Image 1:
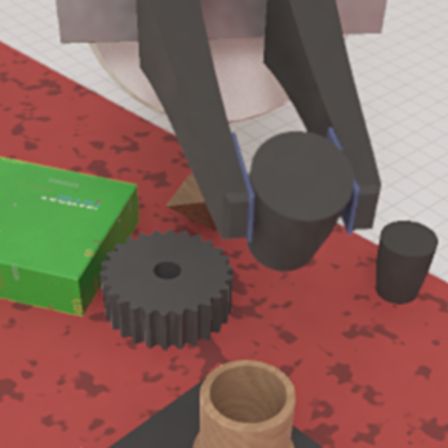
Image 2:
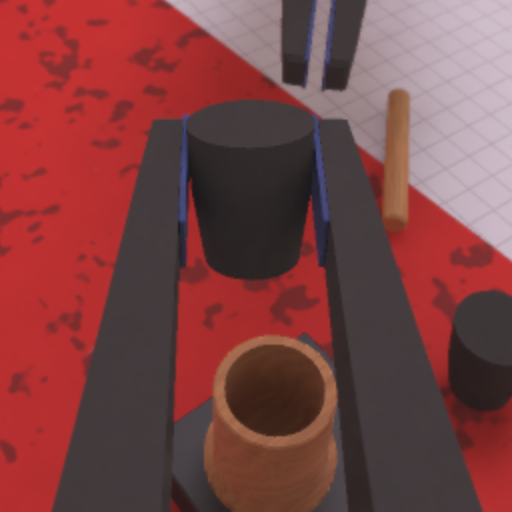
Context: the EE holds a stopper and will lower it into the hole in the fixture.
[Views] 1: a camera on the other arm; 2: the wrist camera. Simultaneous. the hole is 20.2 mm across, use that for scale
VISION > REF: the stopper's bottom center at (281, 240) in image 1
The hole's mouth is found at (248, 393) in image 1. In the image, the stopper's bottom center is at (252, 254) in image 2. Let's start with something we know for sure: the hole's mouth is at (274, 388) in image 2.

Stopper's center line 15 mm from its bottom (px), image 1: (294, 200)
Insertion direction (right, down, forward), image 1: [-0.05, 0.64, 0.77]
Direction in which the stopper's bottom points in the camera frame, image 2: [0.02, 0.96, 0.29]
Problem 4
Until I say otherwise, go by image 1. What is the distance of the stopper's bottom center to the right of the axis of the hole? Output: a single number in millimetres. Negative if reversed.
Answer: +4.8
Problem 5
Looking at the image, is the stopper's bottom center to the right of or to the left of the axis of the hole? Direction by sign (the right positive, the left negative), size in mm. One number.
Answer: +4.8
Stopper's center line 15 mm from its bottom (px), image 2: (251, 172)
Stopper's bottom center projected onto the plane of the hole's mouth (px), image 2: (246, 403)
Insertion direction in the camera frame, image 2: [-0.02, 0.79, 0.62]
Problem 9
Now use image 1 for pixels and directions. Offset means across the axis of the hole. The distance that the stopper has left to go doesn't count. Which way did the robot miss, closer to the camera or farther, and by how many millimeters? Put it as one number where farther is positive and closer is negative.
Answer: +4.6 mm
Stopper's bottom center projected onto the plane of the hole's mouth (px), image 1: (267, 382)
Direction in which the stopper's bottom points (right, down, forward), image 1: [-0.13, 0.32, 0.94]
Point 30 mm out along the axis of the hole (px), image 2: (281, 296)
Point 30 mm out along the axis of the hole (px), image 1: (254, 306)
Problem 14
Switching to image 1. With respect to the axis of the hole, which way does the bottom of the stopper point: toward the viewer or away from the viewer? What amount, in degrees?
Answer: 20 degrees away
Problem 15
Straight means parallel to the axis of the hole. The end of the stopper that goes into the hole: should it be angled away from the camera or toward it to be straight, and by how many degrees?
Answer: Toward the camera, 20°
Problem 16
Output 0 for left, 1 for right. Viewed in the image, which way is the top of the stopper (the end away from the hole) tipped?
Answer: 1
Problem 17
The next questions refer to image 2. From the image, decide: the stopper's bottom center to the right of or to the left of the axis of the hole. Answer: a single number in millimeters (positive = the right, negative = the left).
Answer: -5.4
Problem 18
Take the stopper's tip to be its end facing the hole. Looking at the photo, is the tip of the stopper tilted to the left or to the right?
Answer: To the right.
